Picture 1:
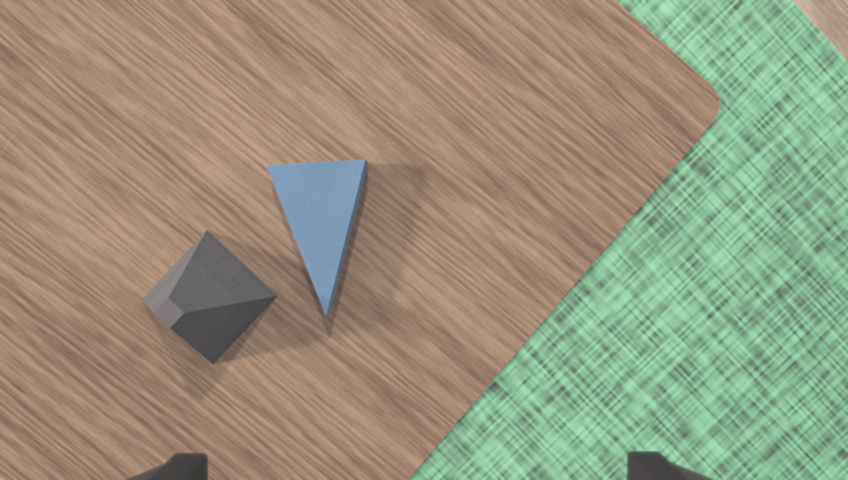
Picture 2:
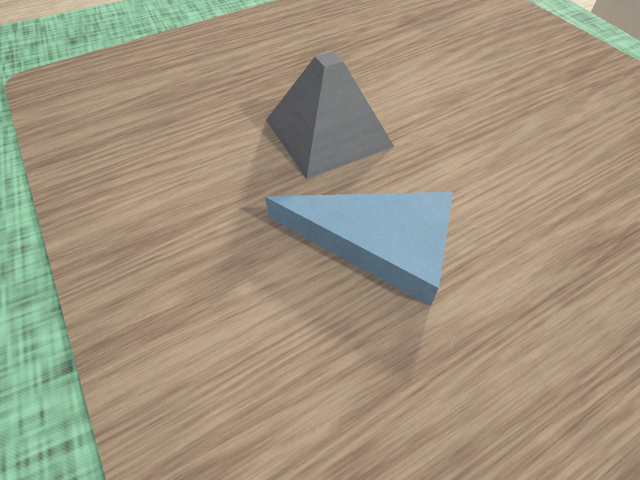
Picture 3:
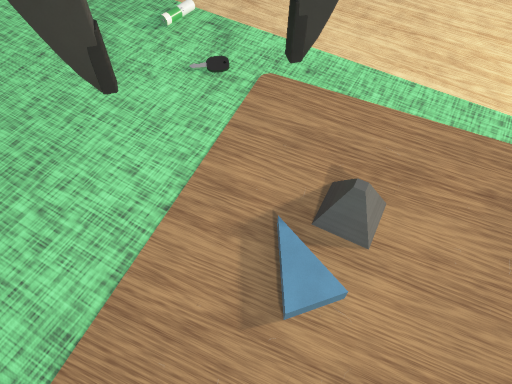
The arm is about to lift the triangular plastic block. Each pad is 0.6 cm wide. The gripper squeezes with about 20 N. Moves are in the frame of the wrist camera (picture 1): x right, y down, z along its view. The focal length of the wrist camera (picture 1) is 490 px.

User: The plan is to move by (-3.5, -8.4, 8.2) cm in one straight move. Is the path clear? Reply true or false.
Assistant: true

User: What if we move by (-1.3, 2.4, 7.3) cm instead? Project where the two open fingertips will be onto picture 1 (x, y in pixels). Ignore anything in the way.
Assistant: (263, 444) and (503, 443)

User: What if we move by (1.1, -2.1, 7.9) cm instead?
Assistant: (336, 311) and (566, 310)

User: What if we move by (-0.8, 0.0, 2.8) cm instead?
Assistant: (226, 421) and (550, 420)
